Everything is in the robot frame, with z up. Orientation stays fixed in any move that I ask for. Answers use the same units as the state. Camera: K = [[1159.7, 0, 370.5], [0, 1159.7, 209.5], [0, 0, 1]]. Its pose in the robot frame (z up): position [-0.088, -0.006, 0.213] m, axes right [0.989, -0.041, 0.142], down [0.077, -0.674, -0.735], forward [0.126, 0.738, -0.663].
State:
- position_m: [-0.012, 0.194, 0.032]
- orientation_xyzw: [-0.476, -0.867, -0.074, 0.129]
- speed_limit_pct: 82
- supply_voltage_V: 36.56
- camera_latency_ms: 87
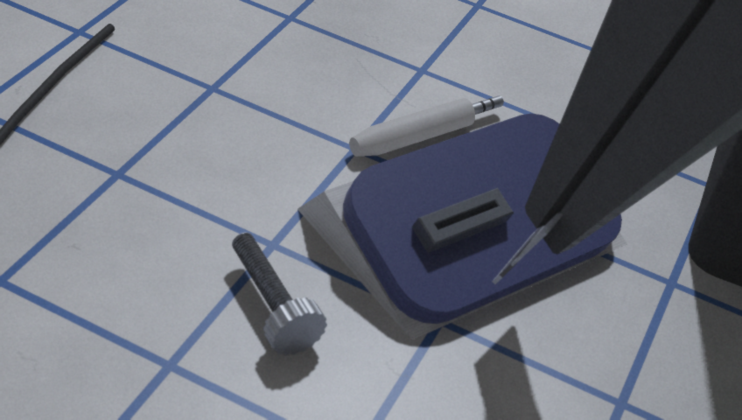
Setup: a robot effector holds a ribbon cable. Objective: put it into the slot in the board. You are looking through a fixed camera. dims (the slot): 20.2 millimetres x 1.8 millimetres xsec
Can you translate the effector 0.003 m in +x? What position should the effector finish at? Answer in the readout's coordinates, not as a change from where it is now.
[-0.009, 0.194, 0.032]

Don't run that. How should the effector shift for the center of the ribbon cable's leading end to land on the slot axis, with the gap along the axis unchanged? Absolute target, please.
[-0.021, 0.207, 0.038]
